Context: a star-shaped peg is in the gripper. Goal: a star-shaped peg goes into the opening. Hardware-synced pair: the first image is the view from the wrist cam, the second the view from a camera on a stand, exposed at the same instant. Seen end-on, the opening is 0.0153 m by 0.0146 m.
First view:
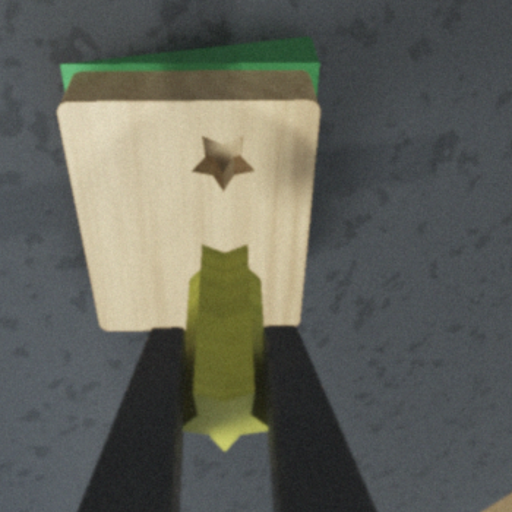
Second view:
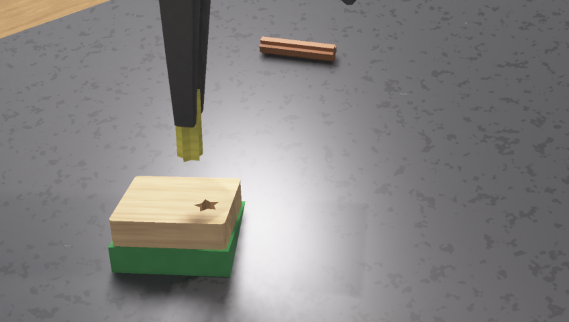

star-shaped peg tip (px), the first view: [225, 269]
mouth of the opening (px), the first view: [223, 161]
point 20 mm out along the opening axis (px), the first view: [224, 209]
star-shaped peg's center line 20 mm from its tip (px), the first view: [224, 336]
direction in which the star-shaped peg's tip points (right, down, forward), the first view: [-0.01, -0.67, 0.74]
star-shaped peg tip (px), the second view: [190, 157]
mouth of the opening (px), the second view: [206, 205]
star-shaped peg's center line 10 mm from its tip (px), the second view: [189, 141]
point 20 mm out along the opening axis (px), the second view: [204, 174]
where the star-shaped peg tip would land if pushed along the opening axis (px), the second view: [195, 205]
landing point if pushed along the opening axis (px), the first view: [223, 188]
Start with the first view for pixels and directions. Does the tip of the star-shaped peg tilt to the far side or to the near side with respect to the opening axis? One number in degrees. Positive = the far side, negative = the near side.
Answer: +2
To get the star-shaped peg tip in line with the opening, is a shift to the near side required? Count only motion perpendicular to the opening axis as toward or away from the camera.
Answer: yes
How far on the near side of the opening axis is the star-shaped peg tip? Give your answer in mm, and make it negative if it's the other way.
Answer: -7
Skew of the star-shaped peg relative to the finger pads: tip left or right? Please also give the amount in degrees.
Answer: 1° right
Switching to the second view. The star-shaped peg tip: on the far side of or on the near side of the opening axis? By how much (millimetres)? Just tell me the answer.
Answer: 2 mm to the far side
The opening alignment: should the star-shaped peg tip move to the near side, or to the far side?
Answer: near side
